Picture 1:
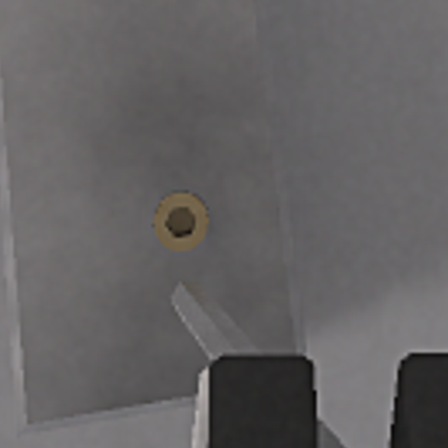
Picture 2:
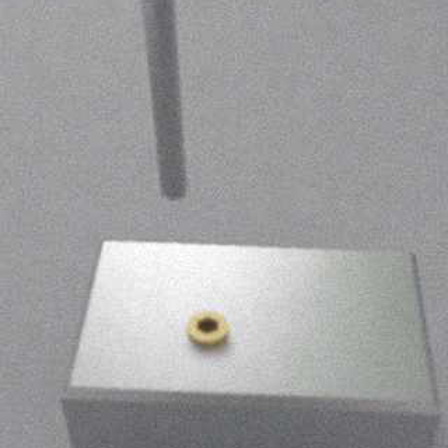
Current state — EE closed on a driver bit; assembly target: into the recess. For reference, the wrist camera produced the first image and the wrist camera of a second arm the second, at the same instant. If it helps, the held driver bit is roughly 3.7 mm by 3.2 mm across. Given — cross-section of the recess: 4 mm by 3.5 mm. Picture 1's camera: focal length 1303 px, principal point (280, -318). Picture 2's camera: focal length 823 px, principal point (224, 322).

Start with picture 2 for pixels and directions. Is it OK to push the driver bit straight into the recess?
Not yet. Tilt the driver bit's back end 7° away from the camera, pivoting on its leading end. Turn it 7° counterclockwise, as seen from its back end. Move the driver bit 4.1 mm right and 0.6 mm towards the camera. Then push it straight in.
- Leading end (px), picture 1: (187, 297)
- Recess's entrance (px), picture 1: (181, 222)
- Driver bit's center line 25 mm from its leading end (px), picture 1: (227, 347)
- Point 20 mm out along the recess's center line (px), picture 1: (184, 246)
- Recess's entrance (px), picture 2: (207, 325)
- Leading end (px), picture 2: (174, 192)
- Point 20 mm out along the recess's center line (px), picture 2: (205, 228)
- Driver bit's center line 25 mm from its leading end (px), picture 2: (160, 32)
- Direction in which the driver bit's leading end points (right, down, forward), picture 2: [0.01, 0.61, 0.80]
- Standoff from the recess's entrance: 26.0 mm
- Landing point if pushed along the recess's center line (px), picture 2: (181, 323)
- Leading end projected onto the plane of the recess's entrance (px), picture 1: (183, 257)
